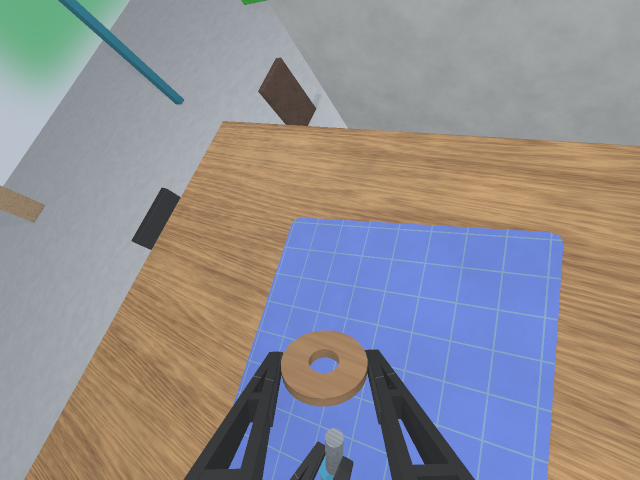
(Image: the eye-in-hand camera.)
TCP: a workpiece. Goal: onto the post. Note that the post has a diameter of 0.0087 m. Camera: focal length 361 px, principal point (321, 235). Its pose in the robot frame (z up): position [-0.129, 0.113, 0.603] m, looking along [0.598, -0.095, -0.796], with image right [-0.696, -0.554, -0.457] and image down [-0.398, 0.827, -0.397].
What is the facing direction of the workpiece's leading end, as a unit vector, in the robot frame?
[-0.10, 0.65, -0.75]
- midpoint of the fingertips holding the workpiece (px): (324, 355)
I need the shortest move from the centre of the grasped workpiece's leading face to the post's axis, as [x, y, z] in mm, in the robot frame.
[-0.8, -3.5, -2.8]
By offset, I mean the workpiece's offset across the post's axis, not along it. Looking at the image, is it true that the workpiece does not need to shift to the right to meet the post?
No
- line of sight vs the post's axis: 26 degrees
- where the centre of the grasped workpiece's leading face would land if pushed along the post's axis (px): (326, 443)
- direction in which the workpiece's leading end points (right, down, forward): [0.05, 0.88, 0.47]
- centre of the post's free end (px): (334, 437)
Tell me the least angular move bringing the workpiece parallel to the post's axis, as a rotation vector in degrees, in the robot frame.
[-3, -5, -4]
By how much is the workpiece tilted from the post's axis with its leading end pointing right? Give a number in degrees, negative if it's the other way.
2
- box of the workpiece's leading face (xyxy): [282, 338, 367, 407]
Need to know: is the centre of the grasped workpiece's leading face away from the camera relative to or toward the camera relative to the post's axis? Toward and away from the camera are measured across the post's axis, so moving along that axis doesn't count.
toward
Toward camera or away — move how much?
3 mm away from the camera.
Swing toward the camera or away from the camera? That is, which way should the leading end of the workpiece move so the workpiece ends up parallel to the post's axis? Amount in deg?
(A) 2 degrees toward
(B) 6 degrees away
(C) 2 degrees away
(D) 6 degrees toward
B
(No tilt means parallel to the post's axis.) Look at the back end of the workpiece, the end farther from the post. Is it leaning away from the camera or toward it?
Away
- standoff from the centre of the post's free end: 55 mm
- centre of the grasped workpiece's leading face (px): (324, 369)
